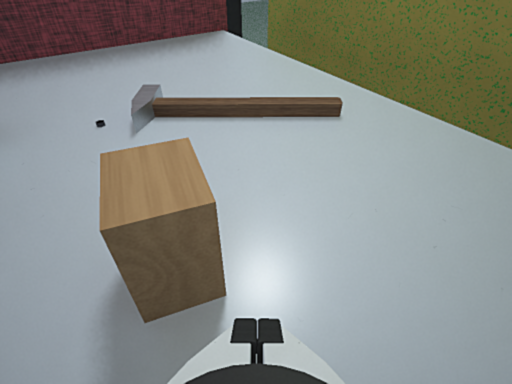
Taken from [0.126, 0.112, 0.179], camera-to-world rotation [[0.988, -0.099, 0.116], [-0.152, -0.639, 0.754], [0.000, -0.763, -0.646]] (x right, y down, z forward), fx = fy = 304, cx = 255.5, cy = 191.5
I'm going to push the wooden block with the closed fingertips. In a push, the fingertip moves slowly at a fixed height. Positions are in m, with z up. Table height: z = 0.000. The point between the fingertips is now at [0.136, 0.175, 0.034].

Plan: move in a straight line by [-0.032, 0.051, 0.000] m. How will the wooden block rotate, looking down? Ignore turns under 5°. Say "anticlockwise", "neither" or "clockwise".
neither

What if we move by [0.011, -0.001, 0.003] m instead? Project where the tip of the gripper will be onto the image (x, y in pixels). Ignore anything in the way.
[281, 334]

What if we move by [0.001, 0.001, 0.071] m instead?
[261, 236]

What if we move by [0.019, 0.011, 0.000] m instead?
[291, 310]

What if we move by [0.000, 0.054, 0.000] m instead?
[243, 249]
